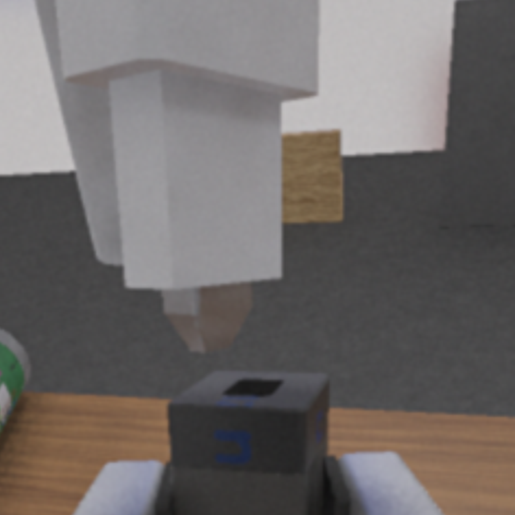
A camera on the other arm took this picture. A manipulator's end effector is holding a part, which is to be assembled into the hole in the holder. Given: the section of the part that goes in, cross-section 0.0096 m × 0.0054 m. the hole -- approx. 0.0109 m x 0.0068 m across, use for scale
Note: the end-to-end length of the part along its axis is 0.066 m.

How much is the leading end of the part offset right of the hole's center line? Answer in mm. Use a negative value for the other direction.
-5.3
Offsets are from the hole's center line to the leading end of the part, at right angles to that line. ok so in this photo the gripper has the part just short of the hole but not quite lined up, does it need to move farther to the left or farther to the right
farther to the right
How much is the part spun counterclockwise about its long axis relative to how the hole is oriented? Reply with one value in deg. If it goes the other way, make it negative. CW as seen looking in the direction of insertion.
-25
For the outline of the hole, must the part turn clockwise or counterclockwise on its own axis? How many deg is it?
Counterclockwise, 25 degrees
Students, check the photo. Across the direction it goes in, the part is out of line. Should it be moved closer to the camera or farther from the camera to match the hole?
Farther
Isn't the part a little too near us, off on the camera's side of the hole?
Yes
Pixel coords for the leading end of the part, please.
(210, 348)
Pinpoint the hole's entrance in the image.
(254, 387)
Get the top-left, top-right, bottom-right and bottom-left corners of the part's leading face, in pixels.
(189, 350), (215, 345), (230, 347), (205, 352)
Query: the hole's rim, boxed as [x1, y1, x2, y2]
[219, 378, 286, 397]
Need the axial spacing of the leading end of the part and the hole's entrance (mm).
7.3 mm
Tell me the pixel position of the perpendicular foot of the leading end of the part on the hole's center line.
(253, 332)
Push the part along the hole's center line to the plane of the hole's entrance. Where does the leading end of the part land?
(212, 411)
